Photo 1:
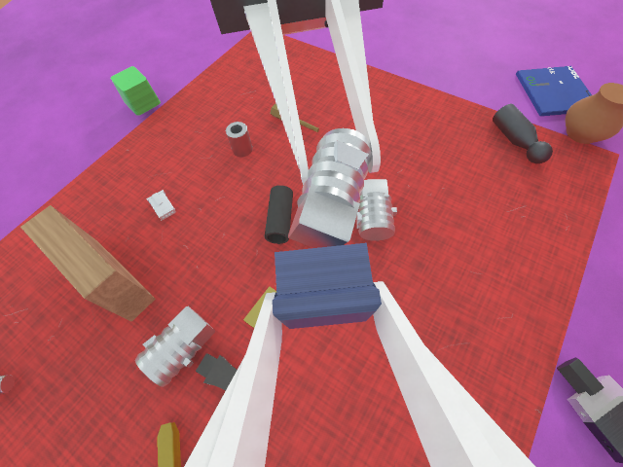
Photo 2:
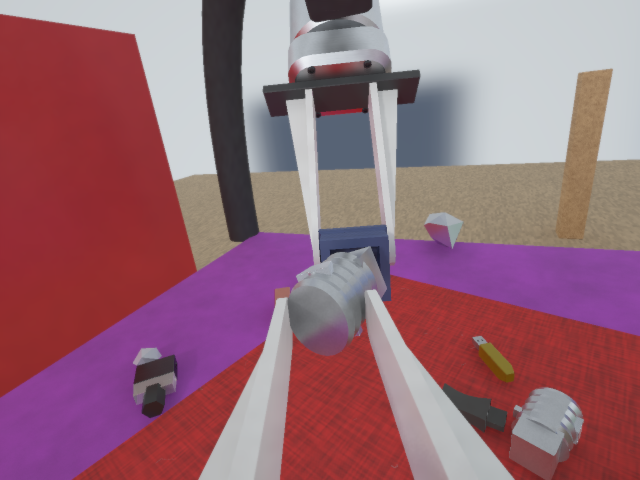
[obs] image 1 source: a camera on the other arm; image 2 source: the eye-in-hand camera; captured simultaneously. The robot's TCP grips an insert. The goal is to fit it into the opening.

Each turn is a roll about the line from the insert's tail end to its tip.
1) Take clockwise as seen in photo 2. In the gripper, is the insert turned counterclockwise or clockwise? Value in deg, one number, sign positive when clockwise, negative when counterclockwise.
-19
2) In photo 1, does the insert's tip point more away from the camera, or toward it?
toward
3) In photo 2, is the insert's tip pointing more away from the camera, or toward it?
away
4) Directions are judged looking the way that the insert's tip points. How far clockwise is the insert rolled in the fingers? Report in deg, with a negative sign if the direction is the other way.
-19
